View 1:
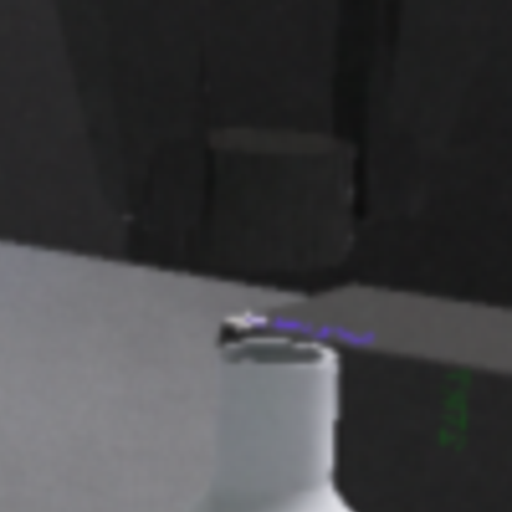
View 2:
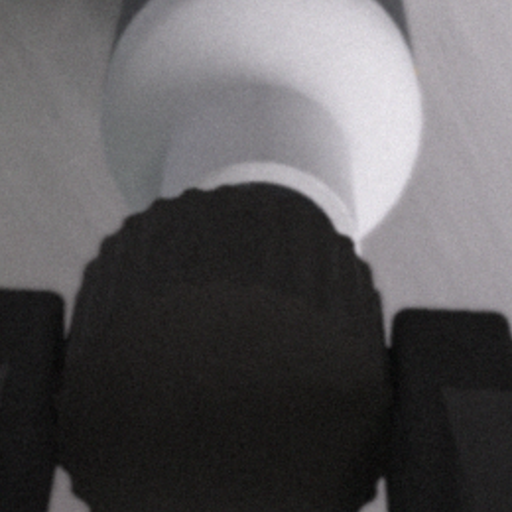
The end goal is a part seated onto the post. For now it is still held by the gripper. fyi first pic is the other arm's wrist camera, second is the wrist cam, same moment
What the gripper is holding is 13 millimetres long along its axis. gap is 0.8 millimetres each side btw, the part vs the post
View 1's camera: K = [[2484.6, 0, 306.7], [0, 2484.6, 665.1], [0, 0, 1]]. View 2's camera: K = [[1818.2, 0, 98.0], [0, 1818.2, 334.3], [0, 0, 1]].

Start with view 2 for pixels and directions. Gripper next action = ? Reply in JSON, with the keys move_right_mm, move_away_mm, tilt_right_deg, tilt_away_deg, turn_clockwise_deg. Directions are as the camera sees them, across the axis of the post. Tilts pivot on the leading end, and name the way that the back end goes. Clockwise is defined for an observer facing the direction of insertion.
{"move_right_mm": 1.8, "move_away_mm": 0.9, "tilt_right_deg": 0, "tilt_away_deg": 0, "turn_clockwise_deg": 0}
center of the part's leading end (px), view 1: [263, 254]
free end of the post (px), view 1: [276, 353]
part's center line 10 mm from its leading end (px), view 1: [267, 167]
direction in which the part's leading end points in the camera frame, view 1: [-0.05, 0.94, 0.34]
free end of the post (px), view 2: [257, 258]
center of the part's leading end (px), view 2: [227, 326]
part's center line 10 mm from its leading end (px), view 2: [223, 407]
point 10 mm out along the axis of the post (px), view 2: [255, 326]
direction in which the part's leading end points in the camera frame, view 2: [0.08, -0.48, 0.87]
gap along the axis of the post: 1.17 cm
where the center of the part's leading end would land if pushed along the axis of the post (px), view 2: [230, 246]
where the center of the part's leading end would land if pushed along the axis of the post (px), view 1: [259, 352]
